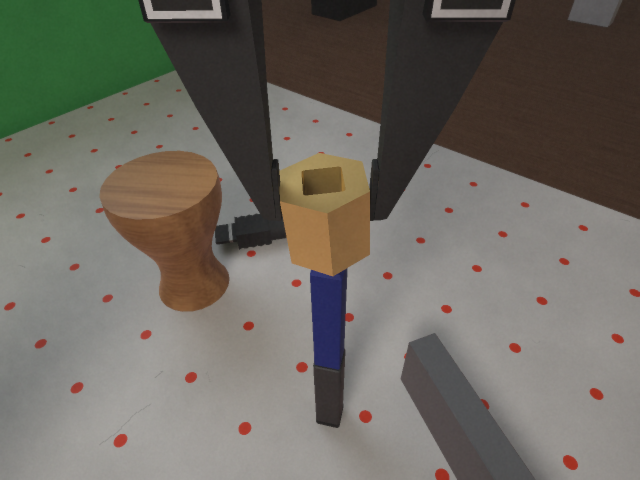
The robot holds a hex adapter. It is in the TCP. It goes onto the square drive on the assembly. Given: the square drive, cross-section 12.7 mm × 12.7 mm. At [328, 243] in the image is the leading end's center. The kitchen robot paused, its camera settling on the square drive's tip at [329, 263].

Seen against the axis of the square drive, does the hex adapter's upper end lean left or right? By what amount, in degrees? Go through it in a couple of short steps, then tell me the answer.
Leading end at [328, 243]
20 mm back along its center line: [324, 201]
If it were straight, that would be at [328, 200]
The difference has a component of 3.8 px left
At about 3.05 px/mm, that's 3.8 / 3.05 = 1.2 mm
Its upper end leans asin(1.2 / 20) = 3° that way, so its leading end points right
=> Left, 3°

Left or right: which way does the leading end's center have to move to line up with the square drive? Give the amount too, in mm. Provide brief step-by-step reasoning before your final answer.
Leading end at [328, 243], square drive at [329, 263]
Gap along the axis ≈ 12.2 mm
Pushed straight on, it lands at [328, 266]
Its miss has a component of 0.4 px left
Scale that way ≈ 2.62 px/mm
Offset = 0.4 / 2.62 = 0.2 mm
=> Right, 0.2 mm

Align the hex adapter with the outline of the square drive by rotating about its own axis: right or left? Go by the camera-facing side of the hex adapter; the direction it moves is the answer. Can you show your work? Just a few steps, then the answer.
Across its leading end, its midline runs from [291, 247] to [366, 239]
Matched to the square drive, that would run from [292, 239] to [366, 247]
So it's rolled about 17° right
=> Left

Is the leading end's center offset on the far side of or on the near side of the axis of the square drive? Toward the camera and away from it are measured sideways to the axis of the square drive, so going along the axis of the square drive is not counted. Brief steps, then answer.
Leading end at [328, 243], square drive at [329, 263]
Gap along the axis ≈ 12.2 mm
Pushed straight on, it lands at [328, 266]
Its miss has a component of 3.1 px to the near side
Scale that way ≈ 1.94 px/mm
Offset = 3.1 / 1.94 = 1.6 mm
=> Near side
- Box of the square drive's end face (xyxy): [312, 251, 345, 275]
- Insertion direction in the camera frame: [0.02, 0.73, 0.69]
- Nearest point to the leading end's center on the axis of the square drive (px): [329, 240]
